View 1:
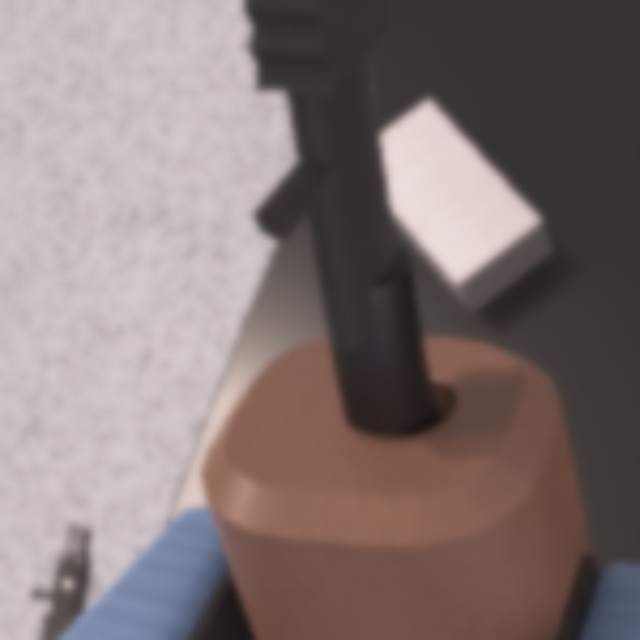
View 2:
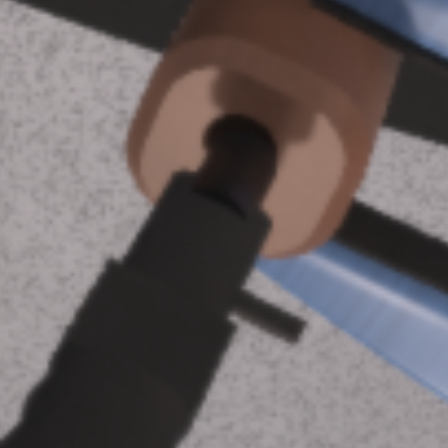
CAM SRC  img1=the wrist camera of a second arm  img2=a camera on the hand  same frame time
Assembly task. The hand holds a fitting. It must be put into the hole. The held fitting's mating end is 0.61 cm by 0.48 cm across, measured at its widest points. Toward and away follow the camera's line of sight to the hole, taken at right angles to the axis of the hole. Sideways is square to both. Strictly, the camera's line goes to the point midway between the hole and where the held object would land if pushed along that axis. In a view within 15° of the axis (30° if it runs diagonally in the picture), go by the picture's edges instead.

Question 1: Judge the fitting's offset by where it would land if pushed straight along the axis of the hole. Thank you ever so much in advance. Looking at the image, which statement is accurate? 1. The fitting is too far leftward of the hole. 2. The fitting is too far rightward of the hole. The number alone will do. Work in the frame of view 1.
1
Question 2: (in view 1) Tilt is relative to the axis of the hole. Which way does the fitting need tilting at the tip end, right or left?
Right
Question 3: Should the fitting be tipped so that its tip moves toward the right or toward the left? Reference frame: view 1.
Its tip should move toward the right.
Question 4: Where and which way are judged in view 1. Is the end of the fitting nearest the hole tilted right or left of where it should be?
left
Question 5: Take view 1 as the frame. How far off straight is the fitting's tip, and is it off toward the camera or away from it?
2°, toward the camera
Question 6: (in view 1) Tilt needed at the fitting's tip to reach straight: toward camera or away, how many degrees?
Away, 2°
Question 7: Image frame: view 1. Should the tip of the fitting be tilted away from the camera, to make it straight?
Yes
